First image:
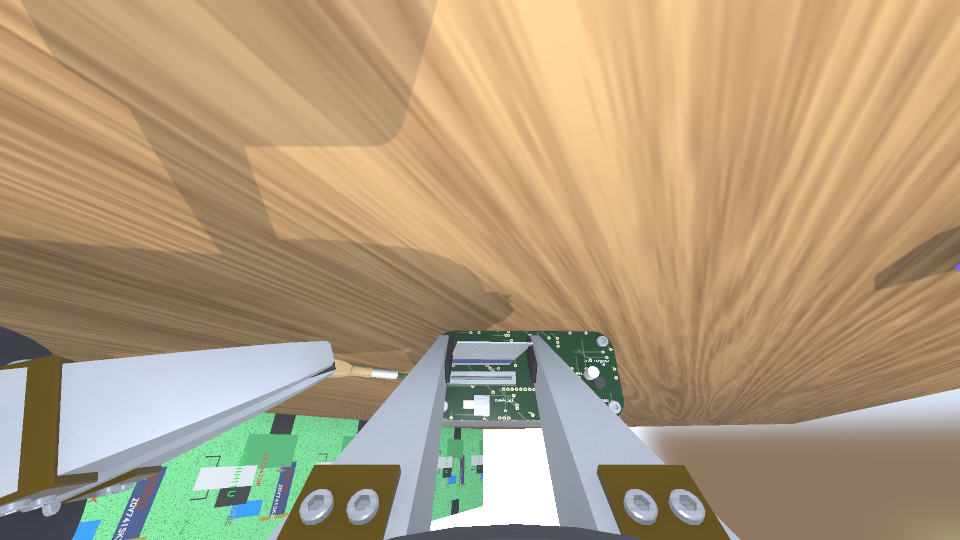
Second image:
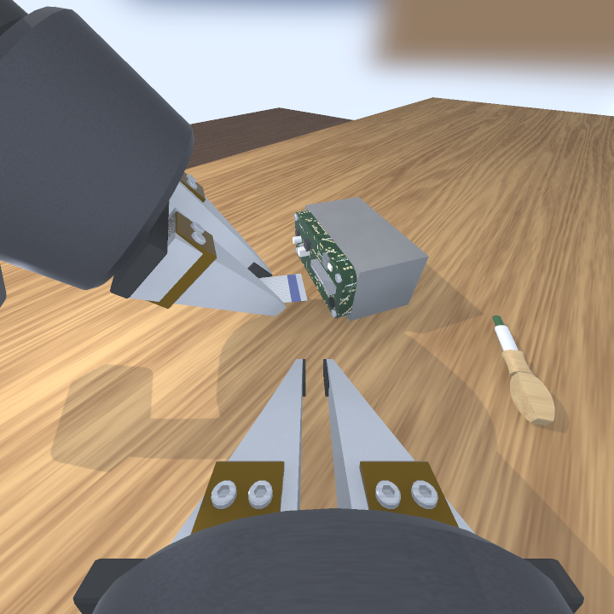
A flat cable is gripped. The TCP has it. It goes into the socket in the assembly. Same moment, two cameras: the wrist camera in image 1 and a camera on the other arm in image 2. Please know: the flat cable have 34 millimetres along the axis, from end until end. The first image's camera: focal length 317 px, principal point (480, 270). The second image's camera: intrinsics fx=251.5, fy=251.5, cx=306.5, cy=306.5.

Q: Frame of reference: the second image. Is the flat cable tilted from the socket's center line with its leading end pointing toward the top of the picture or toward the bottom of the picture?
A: down
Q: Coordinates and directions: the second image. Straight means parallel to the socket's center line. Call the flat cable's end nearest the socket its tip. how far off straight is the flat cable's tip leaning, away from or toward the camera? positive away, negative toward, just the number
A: -8°
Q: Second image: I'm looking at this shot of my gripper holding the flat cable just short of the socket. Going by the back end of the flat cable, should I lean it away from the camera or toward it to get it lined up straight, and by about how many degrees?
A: Toward the camera, 8°
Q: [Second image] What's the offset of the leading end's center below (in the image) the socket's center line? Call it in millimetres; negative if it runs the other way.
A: 4
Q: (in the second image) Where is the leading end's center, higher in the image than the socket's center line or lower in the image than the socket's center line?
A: lower
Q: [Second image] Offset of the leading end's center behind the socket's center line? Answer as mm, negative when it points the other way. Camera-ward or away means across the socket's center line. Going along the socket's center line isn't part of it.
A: 2
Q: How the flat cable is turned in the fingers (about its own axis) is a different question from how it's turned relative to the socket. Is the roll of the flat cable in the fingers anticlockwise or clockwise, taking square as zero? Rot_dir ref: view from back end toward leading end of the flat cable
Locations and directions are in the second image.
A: anticlockwise
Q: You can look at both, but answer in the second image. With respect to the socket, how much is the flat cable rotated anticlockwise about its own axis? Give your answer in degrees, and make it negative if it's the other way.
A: 3
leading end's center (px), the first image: (478, 363)
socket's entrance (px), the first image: (481, 377)
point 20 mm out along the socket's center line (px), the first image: (481, 368)
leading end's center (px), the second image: (303, 286)
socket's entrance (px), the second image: (319, 276)
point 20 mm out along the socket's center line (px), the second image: (291, 283)
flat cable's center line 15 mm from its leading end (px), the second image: (281, 288)
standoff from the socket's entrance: 12 mm
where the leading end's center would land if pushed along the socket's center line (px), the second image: (319, 282)
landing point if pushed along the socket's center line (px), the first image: (478, 369)
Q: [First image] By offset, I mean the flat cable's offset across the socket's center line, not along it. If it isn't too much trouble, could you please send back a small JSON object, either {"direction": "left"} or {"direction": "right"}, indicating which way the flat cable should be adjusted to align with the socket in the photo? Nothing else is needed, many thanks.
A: {"direction": "right"}
